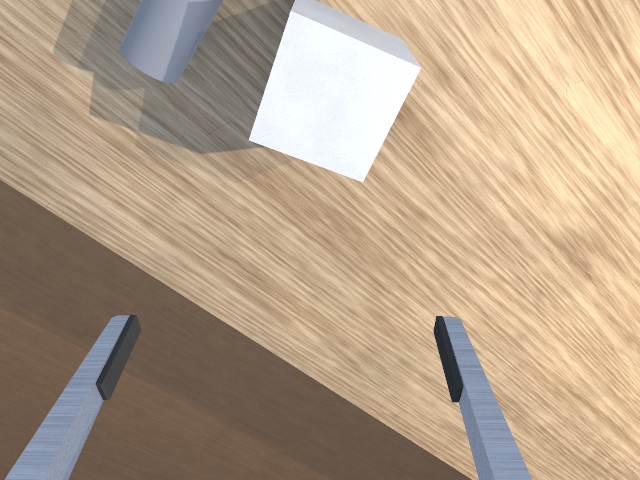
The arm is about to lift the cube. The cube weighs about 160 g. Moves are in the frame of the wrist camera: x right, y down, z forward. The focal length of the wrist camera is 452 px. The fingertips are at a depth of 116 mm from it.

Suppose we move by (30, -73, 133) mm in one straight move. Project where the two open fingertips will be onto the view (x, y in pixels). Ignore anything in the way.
(289, 147) and (427, 147)

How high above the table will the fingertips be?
12 mm

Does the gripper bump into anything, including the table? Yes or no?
No
